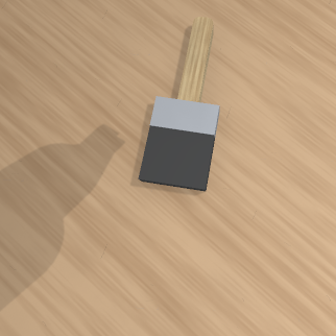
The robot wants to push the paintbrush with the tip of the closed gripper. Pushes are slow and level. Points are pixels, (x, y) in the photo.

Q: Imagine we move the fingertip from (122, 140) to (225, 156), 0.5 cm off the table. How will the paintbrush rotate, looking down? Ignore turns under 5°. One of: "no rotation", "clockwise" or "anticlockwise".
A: anticlockwise
